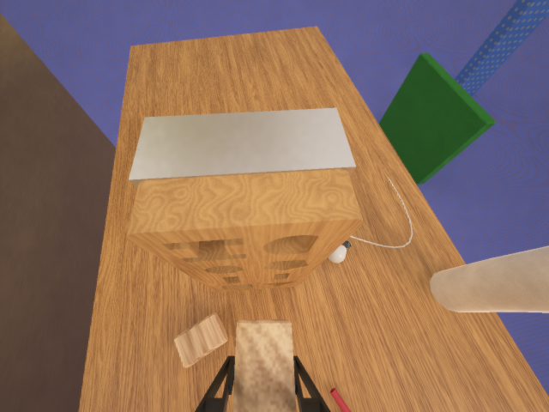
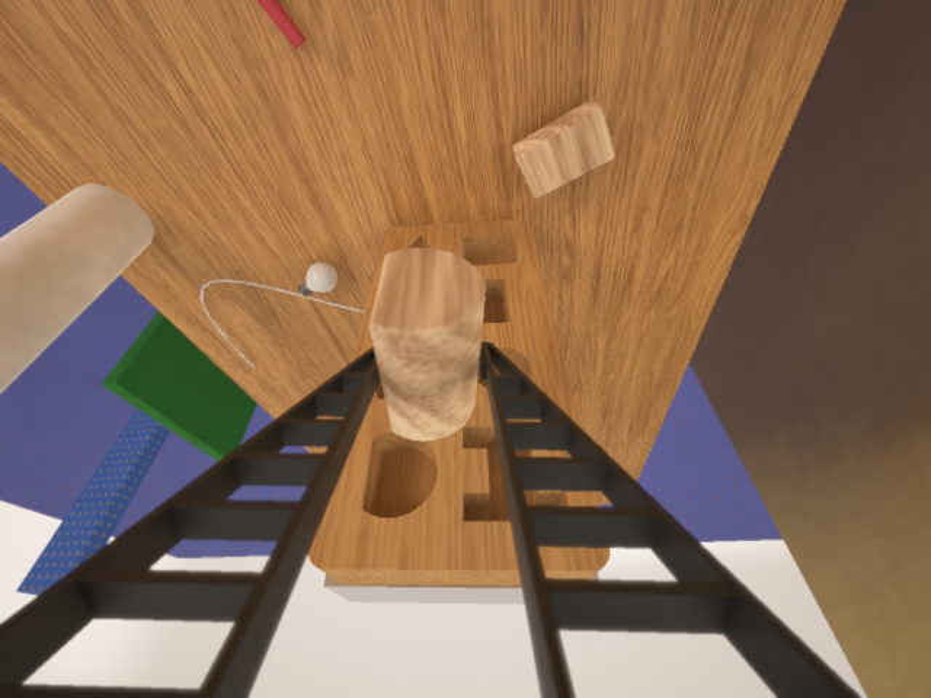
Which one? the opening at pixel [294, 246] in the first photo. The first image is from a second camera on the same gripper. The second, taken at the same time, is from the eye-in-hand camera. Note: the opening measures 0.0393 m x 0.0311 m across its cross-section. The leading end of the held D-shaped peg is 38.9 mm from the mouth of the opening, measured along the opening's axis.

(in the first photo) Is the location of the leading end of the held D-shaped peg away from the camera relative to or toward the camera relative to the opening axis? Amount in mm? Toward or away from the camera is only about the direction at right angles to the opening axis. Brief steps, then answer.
The first photo: leading end at (269, 319), opening at (294, 246)
The second photo: leading end at (425, 397), opening at (393, 471)
Let g be the gap along the axis, d the offset away from the first photo's camera, and s the offset to the right in the first photo
s ≈ -19.3 mm
In the first photo it looks 39.9 mm out along the axis: 0.96 g + 0.27 d + 0.02 s = 39.9
In the second photo it looks 18.8 mm out along the axis: 0.44 g + 0.83 d + 0.35 s = 18.8
Solving: g = 39.1 mm, d = 10.0 mm
Final answer: away, 10.0 mm
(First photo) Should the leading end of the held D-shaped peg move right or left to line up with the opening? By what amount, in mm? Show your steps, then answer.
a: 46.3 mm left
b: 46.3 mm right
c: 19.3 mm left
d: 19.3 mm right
Leading end at (269, 319), opening at (294, 246)
Gap along the axis ≈ 38.9 mm
Pushed straight in, it lands at (264, 253)
Its miss has a component of 30.3 px left
Scale that way ≈ 1.57 px/mm
Offset = 30.3 / 1.57 = 19.3 mm
Final answer: d
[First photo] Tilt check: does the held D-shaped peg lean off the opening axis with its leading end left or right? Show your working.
Leading end at (269, 319)
30 mm back along its center line: (270, 385)
If it were straight, that would be at (274, 385)
The difference has a component of 4.1 px left
At about 1.93 px/mm, that's 4.1 / 1.93 = 2.1 mm
Its back end leans asin(2.1 / 30) = 4° that way, so its leading end points right
Final answer: right
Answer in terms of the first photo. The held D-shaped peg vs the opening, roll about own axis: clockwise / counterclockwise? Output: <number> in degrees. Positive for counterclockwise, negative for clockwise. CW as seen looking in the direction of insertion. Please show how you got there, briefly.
Across its leading end, its midline runs from (246, 319) to (293, 319)
Matched to the opening, that would run from (246, 319) to (293, 319)
So it's rolled about 0°
Final answer: 0
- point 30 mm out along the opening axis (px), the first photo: (301, 299)
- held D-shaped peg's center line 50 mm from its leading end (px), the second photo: (417, 296)
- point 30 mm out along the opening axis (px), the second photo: (379, 438)
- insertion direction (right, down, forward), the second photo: [0.08, 0.67, 0.74]
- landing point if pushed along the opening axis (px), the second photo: (435, 444)
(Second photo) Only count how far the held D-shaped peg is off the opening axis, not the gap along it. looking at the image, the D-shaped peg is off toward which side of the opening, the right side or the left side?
the right side
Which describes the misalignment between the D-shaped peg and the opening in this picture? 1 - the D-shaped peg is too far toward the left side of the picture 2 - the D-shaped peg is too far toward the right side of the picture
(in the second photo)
2
